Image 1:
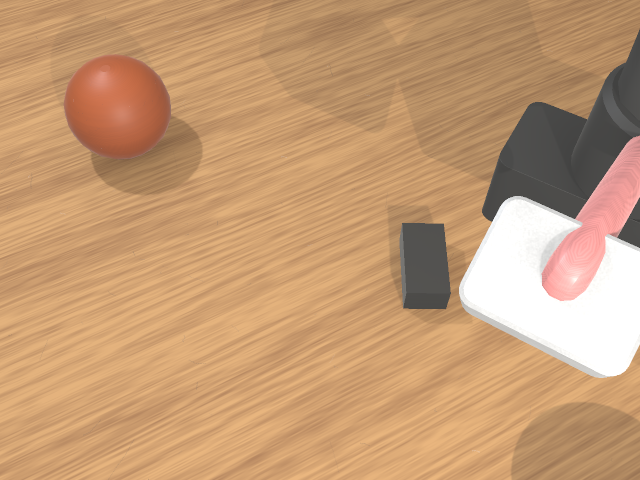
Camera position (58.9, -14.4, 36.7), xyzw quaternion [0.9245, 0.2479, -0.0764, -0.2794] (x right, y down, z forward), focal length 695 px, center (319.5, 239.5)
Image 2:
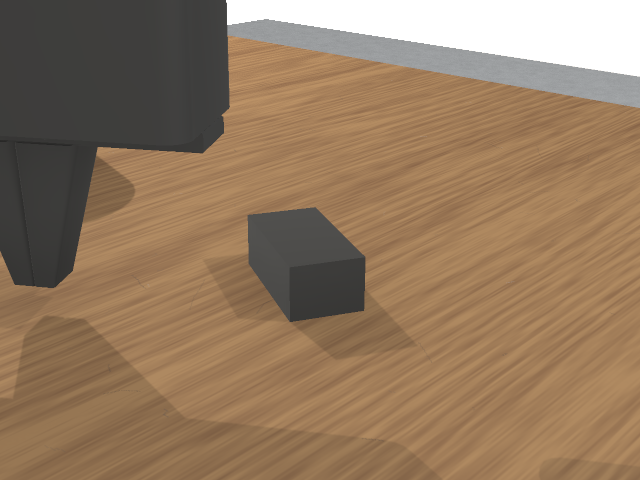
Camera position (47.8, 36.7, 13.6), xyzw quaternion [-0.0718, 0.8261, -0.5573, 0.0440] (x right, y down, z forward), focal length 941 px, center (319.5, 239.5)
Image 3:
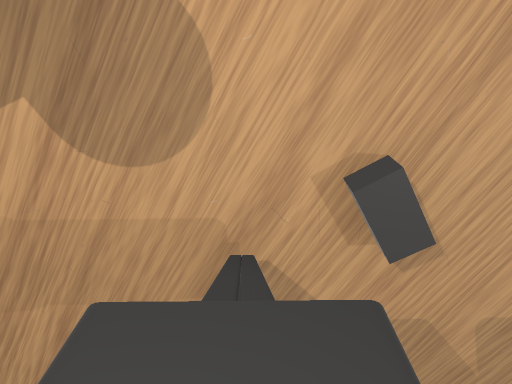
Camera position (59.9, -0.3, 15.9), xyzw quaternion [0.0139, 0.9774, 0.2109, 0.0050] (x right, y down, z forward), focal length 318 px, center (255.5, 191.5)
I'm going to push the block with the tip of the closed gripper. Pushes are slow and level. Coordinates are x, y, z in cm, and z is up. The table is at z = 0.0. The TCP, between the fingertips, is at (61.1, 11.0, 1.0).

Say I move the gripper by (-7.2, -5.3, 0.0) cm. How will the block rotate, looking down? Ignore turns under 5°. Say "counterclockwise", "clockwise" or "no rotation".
clockwise
